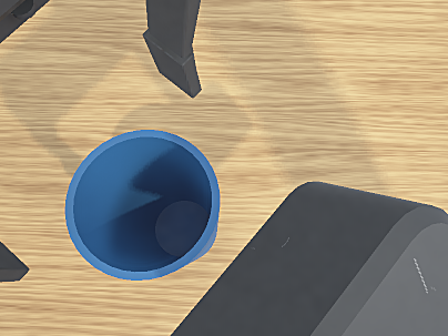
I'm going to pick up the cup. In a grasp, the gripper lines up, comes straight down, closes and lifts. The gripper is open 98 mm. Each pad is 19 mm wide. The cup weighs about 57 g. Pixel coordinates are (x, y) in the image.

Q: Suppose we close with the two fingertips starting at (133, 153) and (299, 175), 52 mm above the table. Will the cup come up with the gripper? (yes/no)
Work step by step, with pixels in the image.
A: Way in: clear.
The fingers overlap it by 45 mm from their tips.
They only catch its edge, so the first finger pushes it aside.
Answer: no
